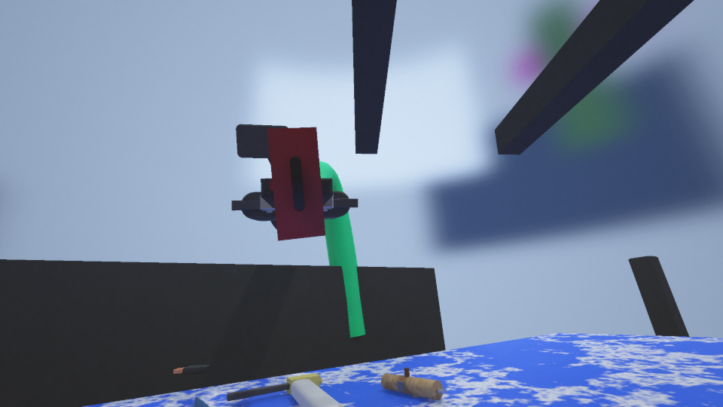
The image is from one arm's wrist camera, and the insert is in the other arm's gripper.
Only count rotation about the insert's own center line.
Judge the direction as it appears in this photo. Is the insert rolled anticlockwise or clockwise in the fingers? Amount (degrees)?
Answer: 4° anticlockwise
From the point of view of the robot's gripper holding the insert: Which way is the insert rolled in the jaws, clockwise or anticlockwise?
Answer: Clockwise
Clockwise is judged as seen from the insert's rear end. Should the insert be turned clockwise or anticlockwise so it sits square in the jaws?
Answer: Anticlockwise
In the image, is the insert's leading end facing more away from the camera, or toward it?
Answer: Toward
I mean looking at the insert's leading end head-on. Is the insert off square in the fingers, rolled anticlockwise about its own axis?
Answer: Yes
